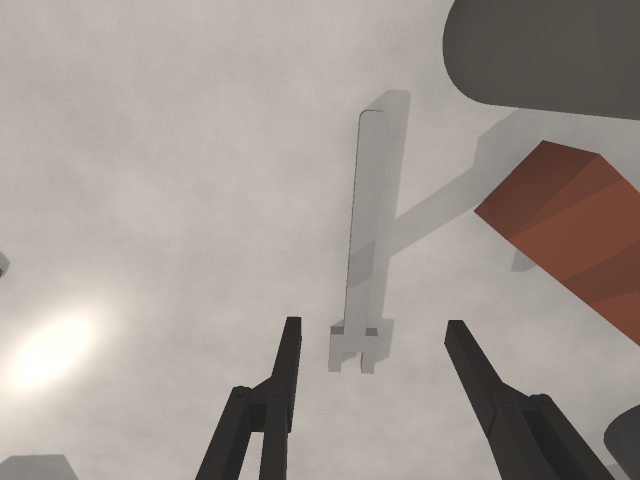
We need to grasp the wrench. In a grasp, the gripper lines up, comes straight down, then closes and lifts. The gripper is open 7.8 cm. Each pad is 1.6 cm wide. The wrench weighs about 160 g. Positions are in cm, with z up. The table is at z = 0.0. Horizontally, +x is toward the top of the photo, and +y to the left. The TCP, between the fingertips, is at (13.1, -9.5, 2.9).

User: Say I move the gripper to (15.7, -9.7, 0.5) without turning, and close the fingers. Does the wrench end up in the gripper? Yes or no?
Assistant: Yes
